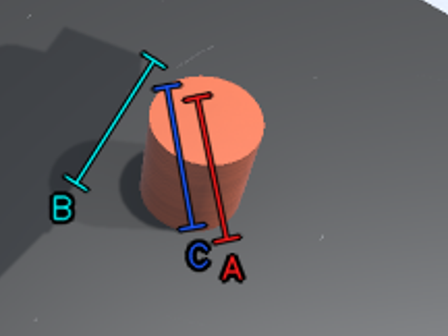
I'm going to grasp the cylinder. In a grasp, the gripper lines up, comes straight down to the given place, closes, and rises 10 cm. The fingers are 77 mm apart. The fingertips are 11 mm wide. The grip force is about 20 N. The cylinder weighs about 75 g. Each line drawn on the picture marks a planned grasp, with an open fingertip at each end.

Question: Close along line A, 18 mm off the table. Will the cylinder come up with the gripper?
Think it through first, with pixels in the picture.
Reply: Open fingertips: (197, 97) and (226, 239)
Way in: clear.
The fingers overlap it by 32 mm from their tips.
Width at the pads: 45 mm
Once gripped, the pads press on it head-on.
Weight: about 75 g
Center of mass: (197, 156), 7 mm horizontally from the middle of where it's gripped
The pads can hold that.
Answer: Yes
